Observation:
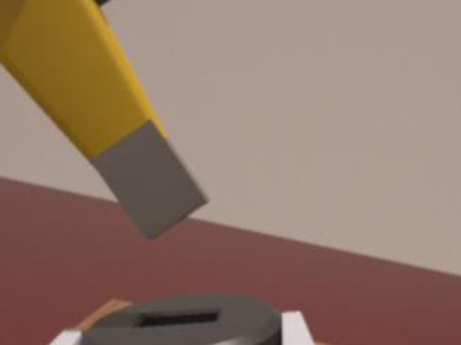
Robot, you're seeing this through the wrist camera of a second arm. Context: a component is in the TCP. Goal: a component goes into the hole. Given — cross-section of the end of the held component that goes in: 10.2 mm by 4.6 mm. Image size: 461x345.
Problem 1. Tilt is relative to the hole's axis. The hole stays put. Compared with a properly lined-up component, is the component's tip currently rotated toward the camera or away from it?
The tip is rotated 16° toward the camera.
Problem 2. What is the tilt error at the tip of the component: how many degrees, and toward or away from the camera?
16° toward the camera
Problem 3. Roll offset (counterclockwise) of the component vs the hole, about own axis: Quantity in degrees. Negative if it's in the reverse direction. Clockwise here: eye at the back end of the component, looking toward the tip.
1
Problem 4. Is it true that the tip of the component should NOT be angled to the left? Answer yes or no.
no
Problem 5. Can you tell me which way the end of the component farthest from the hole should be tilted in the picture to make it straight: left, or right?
Right
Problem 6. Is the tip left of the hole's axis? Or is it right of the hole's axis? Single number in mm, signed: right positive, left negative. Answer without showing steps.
1.8
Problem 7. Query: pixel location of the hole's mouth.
(178, 317)
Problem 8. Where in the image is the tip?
(179, 220)
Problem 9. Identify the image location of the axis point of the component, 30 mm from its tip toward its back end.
(54, 39)
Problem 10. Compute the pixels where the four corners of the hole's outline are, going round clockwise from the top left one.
(143, 314), (218, 308), (214, 320), (135, 326)
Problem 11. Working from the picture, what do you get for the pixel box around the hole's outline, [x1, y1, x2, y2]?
[135, 308, 218, 326]
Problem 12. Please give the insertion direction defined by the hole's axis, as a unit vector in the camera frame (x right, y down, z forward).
[0.05, 0.96, 0.27]
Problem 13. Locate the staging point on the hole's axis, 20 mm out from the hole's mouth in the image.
(162, 183)
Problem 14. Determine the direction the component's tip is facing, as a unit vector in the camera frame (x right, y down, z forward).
[0.55, 0.83, 0.11]
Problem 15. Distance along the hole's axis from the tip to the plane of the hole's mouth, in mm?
14.7 mm
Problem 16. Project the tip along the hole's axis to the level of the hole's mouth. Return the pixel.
(190, 317)
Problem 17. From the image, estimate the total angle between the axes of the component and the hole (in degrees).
32°
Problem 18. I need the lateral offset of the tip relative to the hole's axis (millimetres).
1.9 mm
